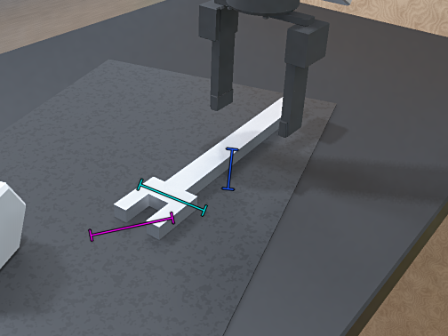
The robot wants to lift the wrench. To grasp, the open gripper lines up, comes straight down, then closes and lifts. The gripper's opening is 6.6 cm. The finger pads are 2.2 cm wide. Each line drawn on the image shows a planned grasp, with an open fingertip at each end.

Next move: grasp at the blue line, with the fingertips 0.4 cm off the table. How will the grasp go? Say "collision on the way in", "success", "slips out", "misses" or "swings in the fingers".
collision on the way in
